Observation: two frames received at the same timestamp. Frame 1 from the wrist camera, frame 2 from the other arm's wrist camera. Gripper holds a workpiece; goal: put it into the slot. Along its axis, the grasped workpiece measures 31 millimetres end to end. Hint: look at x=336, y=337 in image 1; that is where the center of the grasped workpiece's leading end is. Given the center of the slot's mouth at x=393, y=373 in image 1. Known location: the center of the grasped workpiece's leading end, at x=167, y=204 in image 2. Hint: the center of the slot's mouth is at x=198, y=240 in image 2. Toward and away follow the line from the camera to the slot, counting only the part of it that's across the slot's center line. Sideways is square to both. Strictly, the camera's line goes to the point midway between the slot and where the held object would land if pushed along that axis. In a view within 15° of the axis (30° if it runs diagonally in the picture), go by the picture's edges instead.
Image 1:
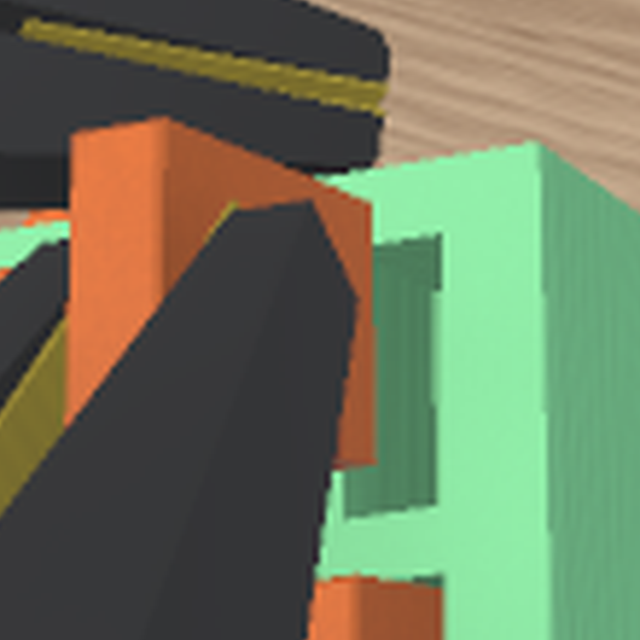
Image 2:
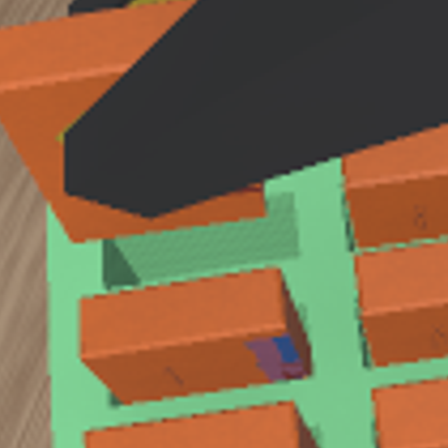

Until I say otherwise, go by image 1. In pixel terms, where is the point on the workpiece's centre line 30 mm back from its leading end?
x=123, y=280
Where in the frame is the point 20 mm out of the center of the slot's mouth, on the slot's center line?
x=275, y=328
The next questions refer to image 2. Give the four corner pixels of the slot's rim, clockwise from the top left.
x=101, y=222, x=293, y=191, x=300, y=258, x=103, y=290
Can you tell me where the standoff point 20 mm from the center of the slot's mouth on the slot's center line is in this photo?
x=155, y=157
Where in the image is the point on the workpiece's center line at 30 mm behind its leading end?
x=107, y=47
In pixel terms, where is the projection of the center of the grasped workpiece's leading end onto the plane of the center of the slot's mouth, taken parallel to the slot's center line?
x=188, y=242
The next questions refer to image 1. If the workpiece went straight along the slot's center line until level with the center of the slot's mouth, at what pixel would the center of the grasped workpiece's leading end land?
x=392, y=359
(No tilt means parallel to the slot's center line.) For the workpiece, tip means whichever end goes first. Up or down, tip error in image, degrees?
Up 3.1°
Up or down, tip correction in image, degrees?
Down 3.1°
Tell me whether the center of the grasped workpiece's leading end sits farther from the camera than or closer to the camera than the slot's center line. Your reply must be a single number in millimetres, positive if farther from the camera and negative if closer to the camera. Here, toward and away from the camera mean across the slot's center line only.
0.7
